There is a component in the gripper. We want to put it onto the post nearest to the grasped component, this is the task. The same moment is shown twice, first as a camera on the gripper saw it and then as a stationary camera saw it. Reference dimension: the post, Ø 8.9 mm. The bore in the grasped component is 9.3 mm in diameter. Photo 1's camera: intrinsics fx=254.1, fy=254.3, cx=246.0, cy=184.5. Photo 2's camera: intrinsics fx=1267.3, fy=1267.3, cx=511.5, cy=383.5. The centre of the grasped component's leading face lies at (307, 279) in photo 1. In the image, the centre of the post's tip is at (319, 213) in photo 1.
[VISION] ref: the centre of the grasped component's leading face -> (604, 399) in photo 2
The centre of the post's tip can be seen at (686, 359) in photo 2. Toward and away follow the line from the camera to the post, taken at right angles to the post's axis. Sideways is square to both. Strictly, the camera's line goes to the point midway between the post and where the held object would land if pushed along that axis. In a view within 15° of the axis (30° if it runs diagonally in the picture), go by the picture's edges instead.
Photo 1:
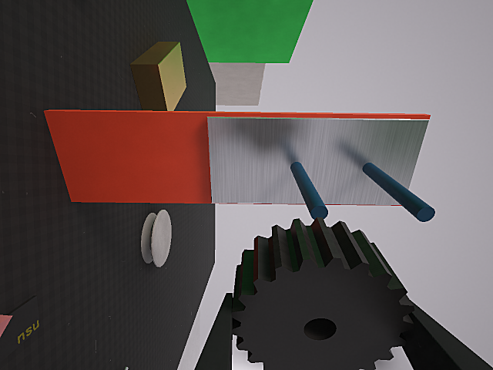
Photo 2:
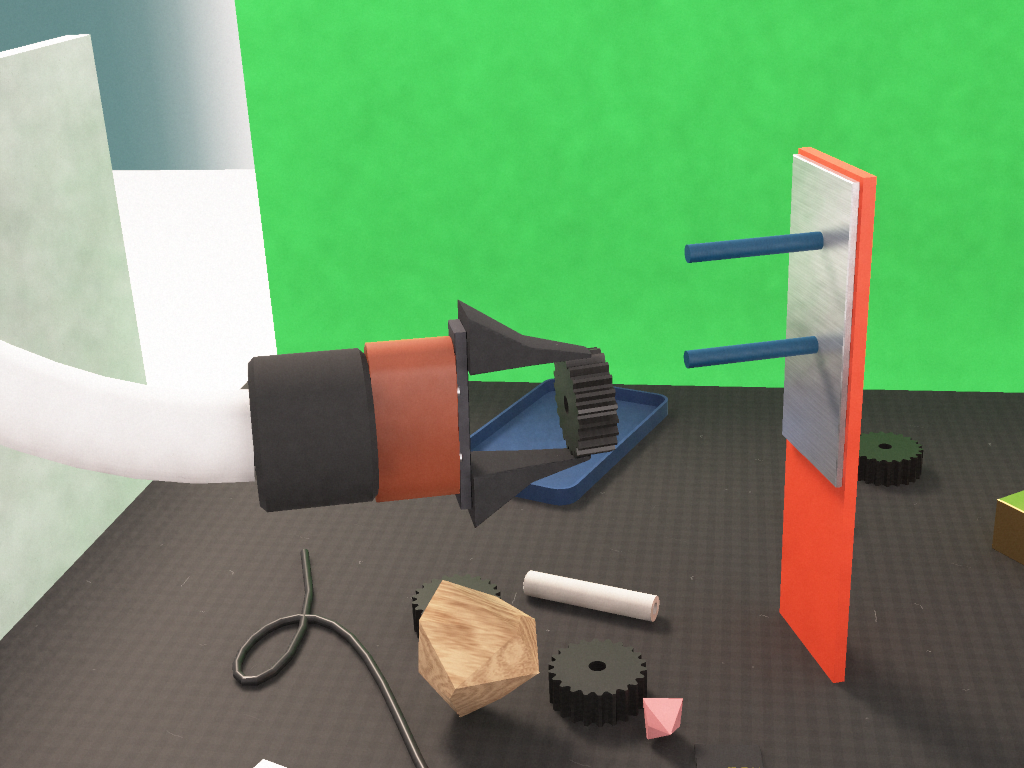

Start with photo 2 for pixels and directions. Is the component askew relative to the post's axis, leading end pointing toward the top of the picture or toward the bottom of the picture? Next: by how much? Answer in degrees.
up, 2°
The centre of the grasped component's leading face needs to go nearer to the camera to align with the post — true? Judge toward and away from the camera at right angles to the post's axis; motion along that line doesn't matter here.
yes
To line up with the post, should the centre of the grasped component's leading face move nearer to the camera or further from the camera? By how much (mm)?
nearer, 3.7 mm
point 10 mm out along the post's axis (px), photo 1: (324, 224)
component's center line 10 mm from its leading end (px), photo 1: (313, 302)
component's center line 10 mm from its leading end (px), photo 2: (584, 402)
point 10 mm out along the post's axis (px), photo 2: (667, 361)
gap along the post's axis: 43.2 mm
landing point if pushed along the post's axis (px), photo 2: (687, 389)
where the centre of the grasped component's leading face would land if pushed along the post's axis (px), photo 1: (289, 216)
